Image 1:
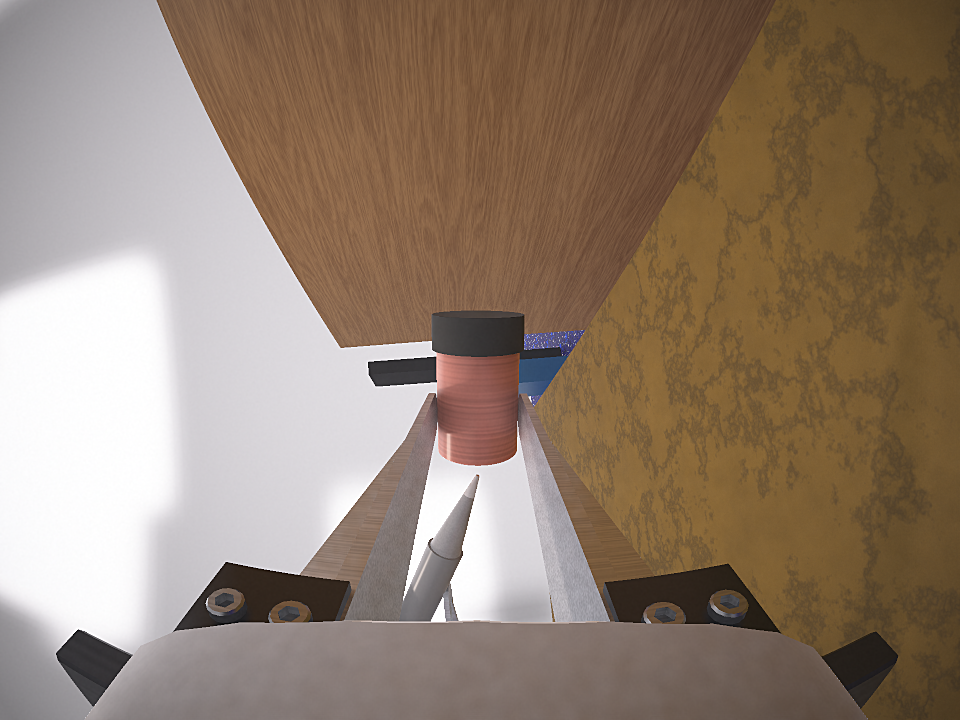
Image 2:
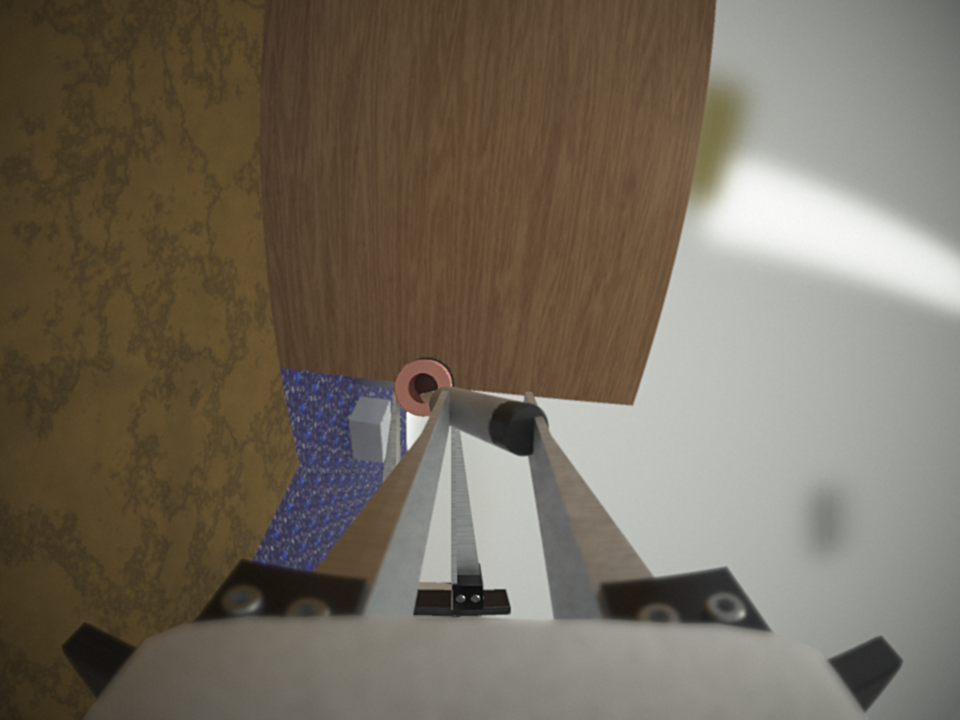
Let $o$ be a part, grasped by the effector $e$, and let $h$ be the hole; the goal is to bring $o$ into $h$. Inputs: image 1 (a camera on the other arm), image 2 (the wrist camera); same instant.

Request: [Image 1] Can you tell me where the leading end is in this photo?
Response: (477, 475)
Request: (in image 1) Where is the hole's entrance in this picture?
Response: (477, 450)
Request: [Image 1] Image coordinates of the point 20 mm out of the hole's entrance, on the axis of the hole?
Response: (477, 497)
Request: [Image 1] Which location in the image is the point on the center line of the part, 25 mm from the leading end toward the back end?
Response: (454, 528)
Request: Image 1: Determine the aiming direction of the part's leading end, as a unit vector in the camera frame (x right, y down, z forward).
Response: [0.36, -0.92, -0.13]
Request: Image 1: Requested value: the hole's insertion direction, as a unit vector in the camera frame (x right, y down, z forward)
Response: [0.01, -0.99, -0.17]
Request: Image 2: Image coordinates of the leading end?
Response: (421, 395)
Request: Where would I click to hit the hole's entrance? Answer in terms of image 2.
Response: (422, 388)
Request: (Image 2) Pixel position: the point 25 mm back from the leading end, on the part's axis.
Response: (438, 401)
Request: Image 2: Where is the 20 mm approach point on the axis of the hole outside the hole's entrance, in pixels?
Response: (419, 390)
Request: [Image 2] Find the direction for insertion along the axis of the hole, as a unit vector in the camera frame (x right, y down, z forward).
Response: [-0.06, 0.03, 1.00]
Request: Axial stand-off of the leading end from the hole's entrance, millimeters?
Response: 8.9 mm
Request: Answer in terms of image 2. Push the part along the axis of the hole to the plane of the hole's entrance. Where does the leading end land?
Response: (422, 394)
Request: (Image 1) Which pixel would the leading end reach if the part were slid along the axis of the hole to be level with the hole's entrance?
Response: (477, 453)
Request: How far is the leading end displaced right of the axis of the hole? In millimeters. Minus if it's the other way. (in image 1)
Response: 0.1
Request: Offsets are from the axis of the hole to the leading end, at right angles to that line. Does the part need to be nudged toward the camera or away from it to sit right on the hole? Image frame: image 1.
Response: Away from it
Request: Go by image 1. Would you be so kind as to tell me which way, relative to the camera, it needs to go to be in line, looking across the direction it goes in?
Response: Away from the camera
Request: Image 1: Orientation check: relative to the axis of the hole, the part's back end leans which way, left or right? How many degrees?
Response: 21.0 deg left
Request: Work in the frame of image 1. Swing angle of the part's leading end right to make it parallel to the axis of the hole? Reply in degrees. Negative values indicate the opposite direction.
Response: -21.0
